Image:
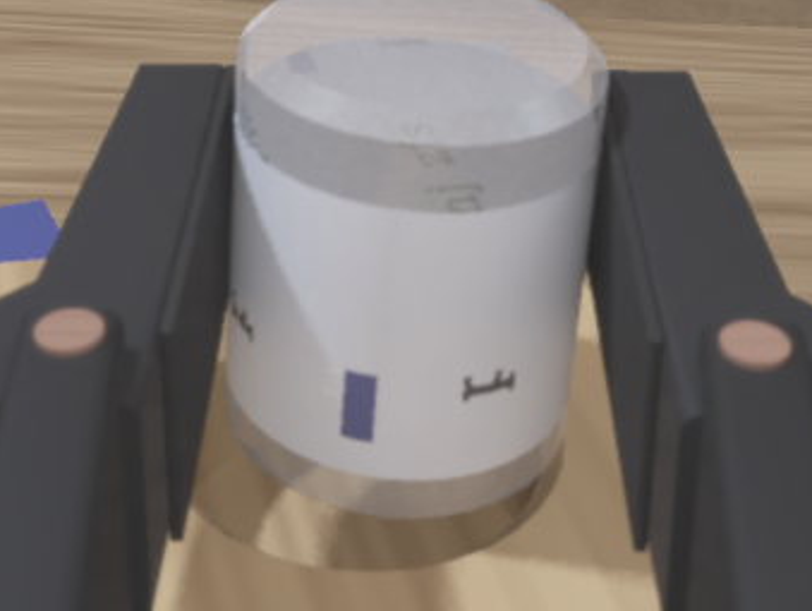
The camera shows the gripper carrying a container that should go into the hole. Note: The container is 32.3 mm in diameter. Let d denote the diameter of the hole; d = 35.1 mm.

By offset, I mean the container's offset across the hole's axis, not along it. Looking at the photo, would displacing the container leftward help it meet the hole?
Yes

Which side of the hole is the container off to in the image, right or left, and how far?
Right, 3.3 mm

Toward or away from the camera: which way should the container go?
Toward the camera
